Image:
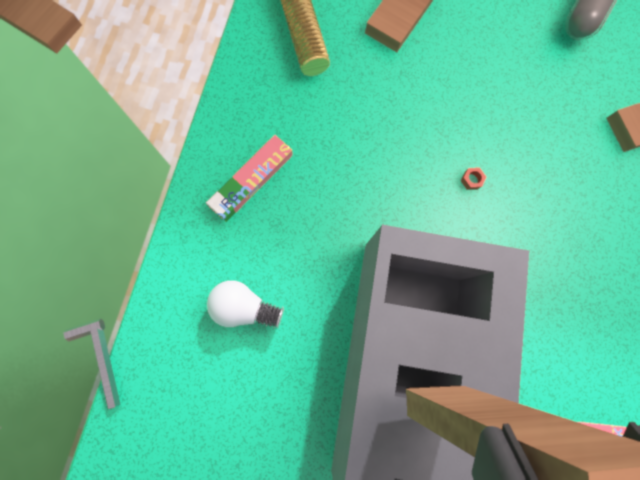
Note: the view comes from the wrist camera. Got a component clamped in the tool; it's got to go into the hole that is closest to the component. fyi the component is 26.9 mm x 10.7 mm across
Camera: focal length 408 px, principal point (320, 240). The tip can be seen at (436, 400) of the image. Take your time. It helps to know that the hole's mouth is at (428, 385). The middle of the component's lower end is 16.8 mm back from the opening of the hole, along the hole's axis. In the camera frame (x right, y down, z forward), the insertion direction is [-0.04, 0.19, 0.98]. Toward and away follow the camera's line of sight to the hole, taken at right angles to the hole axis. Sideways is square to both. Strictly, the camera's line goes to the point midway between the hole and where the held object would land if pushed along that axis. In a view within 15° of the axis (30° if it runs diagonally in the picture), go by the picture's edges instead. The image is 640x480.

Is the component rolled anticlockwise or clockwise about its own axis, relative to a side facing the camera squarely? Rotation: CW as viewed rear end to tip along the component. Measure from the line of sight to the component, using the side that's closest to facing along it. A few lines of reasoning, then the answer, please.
Across its tip, its midline runs from (435, 387) to (437, 414)
Square to the camera, that would run from (440, 388) to (432, 413)
So it's rolled about 24° anticlockwise
So: anticlockwise

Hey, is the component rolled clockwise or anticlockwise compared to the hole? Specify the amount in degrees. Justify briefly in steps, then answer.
Across its tip, its midline runs from (435, 387) to (437, 414)
Matched to the hole, that would run from (437, 387) to (435, 414)
So it's rolled about 11° anticlockwise
So: anticlockwise, 11°

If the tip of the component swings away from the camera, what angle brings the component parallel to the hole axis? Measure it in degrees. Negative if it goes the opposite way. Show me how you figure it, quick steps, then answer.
If it were straight, the component would be seen about 20° from end-on
It's seen about 27° from end-on
Its rear end leans 27 - 20 = 7° further from the camera, so its tip points nearer to the camera
So: 7

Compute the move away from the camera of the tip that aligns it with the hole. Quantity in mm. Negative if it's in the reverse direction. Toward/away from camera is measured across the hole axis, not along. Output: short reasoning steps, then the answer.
Tip at (436, 400), hole at (428, 385)
Gap along the axis ≈ 16.8 mm
Pushed straight in, it lands at (424, 393)
Its miss has a component of 0.1 px nearer to the camera
Scale that way ≈ 2.2 px/mm
Offset = 0.1 / 2.2 = 0.0 mm
So: 0.0

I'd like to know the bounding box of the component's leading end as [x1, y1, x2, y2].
[405, 386, 466, 416]

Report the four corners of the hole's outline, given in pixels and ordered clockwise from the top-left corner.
(398, 364), (462, 375), (459, 407), (394, 396)

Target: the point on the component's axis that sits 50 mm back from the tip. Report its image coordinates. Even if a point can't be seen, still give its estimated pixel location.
(511, 433)

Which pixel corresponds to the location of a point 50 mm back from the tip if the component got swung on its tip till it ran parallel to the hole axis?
(489, 432)

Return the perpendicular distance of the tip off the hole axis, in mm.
4.0 mm
